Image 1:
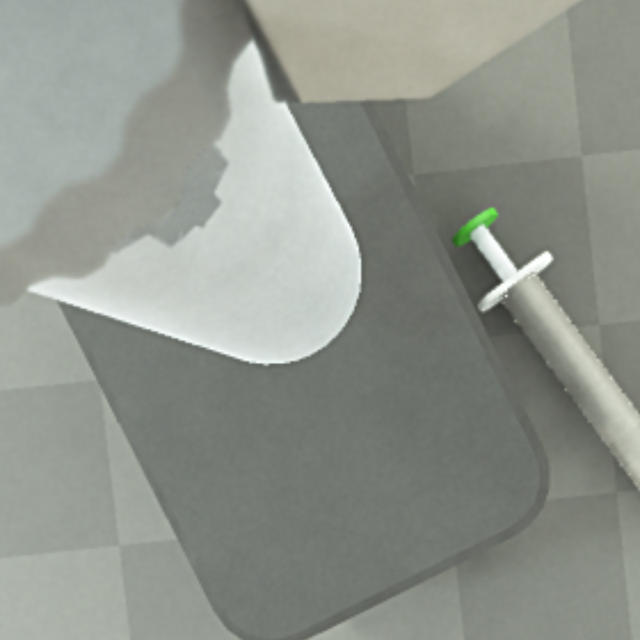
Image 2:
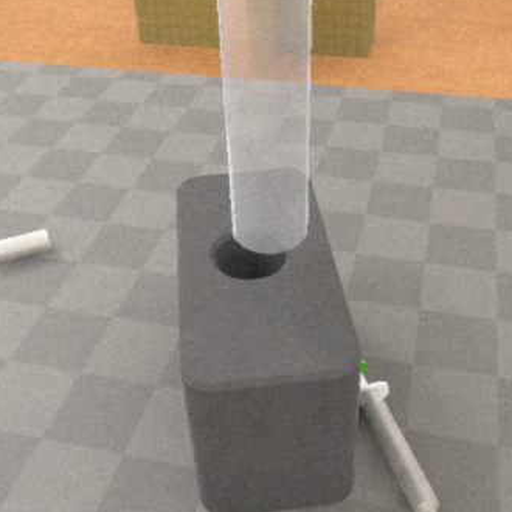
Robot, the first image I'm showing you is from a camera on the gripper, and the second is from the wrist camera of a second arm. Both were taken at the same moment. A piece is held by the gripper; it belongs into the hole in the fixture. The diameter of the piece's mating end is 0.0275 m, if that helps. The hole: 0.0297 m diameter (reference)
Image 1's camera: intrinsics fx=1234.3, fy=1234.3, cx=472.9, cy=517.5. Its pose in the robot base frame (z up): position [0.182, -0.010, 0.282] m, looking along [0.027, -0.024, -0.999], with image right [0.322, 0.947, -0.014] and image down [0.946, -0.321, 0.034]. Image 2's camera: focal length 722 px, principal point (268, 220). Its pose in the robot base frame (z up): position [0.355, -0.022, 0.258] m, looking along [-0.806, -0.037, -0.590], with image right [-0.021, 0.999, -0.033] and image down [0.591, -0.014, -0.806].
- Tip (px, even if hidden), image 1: (270, 271)
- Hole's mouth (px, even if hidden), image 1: (214, 229)
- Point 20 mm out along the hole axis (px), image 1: (185, 202)
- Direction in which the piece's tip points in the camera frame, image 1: [-0.01, -0.07, 1.00]
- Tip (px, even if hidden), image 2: (270, 230)
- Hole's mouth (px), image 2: (250, 252)
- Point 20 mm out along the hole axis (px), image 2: (248, 212)
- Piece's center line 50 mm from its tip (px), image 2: (267, 113)
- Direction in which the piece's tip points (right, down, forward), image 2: [0.02, 0.78, 0.63]
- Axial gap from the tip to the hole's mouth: 21.5 mm
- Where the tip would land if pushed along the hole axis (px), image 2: (271, 275)
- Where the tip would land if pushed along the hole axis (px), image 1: (293, 293)

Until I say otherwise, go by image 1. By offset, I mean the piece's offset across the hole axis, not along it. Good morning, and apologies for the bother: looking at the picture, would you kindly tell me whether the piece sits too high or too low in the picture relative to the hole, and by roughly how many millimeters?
Too low, by 10.7 mm

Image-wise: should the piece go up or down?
Up

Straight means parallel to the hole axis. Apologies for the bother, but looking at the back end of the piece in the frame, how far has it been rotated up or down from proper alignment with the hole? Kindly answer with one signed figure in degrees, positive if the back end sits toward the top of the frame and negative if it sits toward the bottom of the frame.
-2°

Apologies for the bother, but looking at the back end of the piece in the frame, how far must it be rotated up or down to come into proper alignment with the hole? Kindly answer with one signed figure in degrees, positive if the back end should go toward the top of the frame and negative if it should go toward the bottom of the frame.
+2°

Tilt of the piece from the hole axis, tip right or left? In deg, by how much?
Left, 2°

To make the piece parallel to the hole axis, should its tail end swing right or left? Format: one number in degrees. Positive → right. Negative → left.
-2

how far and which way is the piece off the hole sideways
13.0 mm right

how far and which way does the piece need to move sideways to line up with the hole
13.0 mm left

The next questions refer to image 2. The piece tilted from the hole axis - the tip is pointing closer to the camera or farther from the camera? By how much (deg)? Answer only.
Farther, 3°

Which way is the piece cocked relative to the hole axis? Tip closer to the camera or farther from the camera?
Farther
